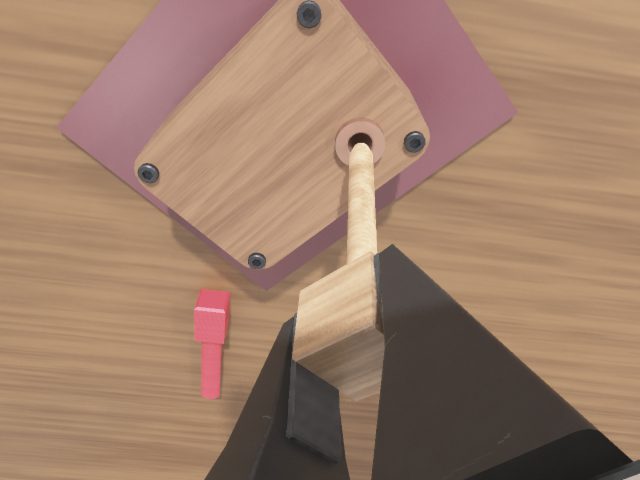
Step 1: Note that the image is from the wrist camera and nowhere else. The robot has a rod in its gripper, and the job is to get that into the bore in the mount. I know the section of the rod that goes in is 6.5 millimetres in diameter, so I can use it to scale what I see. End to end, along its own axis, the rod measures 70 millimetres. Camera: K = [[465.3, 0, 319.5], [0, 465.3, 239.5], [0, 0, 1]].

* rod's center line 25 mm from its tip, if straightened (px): (368,195)
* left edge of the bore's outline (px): (347,147)
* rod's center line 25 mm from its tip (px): (361,204)
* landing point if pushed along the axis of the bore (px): (360,145)
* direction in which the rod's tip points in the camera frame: [0.06, -0.67, 0.74]
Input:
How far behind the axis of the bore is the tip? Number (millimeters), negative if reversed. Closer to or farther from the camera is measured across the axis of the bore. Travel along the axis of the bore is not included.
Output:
0.1
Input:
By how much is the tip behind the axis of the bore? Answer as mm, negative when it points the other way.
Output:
0.1
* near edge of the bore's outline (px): (358,133)
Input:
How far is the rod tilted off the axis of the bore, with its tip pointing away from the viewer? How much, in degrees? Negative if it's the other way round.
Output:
-6
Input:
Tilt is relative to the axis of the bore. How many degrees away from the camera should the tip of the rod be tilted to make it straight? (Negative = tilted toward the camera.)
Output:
6°
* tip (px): (360,149)
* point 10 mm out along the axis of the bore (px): (362,161)
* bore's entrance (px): (360,145)
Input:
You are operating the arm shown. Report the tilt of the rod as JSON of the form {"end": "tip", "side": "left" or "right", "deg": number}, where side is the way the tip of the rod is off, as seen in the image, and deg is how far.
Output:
{"end": "tip", "side": "right", "deg": 5}
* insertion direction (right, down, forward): [0.00, -0.58, 0.81]
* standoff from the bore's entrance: 2.7 mm
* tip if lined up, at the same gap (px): (360,149)
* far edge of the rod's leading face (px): (362,156)
